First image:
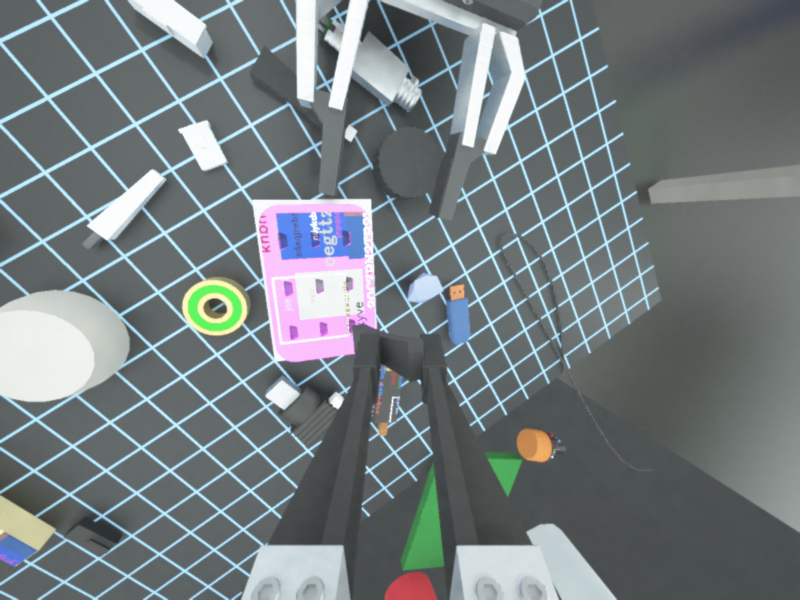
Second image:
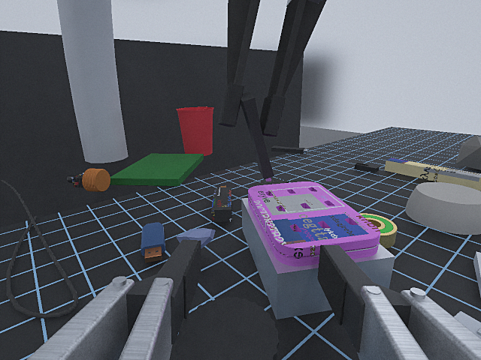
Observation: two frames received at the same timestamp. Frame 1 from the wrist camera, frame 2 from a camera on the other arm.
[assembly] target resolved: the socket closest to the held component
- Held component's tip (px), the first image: (355,337)
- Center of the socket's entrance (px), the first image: (352,325)
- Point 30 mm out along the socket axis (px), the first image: (359,343)
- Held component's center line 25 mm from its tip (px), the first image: (373,344)
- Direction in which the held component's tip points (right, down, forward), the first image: [-0.52, -0.04, 0.85]
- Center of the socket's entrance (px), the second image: (269,193)
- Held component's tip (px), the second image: (267,179)
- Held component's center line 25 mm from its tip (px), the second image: (260,151)
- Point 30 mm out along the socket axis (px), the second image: (269,156)
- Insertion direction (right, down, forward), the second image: [0.02, 0.94, 0.33]
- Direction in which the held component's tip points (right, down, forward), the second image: [0.27, 0.81, 0.52]
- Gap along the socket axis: 10.6 mm
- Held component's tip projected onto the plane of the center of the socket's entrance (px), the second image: (267,191)
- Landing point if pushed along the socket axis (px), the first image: (352,331)
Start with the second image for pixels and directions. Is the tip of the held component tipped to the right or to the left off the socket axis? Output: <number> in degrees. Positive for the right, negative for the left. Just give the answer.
12.8
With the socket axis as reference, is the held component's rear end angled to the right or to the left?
Left
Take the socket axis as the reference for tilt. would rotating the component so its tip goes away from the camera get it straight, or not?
no
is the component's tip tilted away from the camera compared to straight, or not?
yes
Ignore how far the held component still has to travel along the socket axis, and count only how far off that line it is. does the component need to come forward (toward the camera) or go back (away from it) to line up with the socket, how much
forward, 3.7 mm
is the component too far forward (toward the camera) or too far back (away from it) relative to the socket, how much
too far back, 3.7 mm
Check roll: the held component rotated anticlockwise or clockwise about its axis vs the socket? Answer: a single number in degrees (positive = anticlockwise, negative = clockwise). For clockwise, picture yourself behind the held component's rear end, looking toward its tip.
-1.3
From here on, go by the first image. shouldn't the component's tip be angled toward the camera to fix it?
yes
